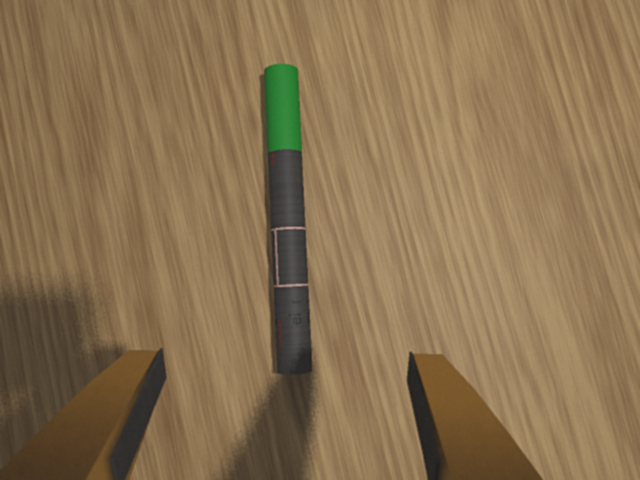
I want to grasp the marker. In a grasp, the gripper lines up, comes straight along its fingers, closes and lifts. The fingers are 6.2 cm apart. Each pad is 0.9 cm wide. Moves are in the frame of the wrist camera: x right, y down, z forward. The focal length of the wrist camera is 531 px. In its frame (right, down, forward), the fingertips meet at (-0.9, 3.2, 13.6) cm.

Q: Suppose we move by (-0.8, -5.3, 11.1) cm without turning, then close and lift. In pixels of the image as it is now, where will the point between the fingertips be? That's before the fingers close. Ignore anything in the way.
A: (284, 193)

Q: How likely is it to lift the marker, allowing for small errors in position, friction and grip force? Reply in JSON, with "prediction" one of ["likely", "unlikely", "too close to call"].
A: {"prediction": "likely"}
